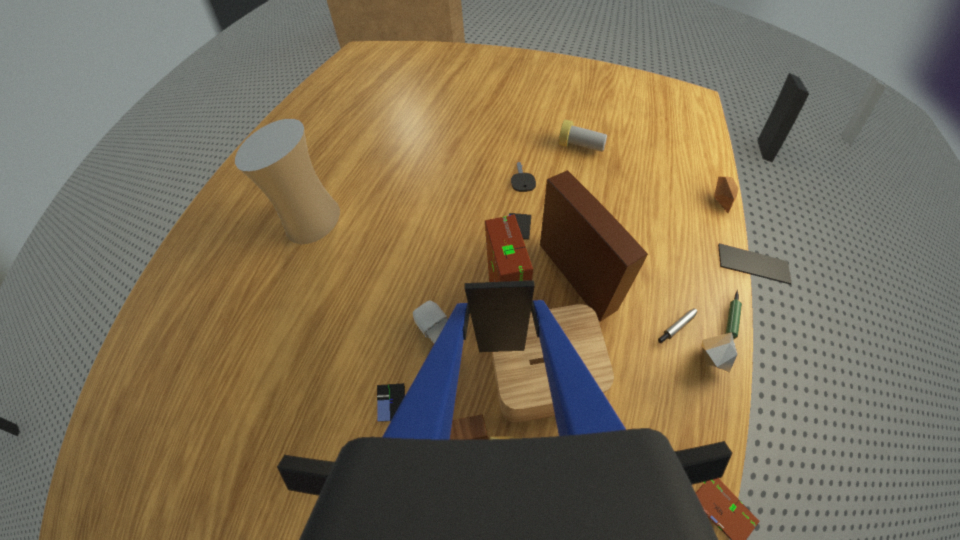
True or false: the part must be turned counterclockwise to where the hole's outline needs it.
True
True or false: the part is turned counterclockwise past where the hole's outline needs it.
False
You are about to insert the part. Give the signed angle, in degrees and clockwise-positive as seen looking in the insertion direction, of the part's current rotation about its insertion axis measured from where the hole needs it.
+8°
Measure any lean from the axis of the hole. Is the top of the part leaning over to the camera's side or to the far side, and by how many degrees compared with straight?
To the camera's side, 4 degrees.
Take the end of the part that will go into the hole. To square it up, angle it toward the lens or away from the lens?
Toward the lens
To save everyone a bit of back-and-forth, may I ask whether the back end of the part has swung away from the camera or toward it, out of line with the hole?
Toward
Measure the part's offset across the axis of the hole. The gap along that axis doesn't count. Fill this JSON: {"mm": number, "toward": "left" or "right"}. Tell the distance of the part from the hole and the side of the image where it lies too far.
{"mm": 34.9, "toward": "left"}
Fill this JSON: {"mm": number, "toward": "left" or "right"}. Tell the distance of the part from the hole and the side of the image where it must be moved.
{"mm": 34.9, "toward": "right"}
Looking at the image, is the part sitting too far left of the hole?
Yes
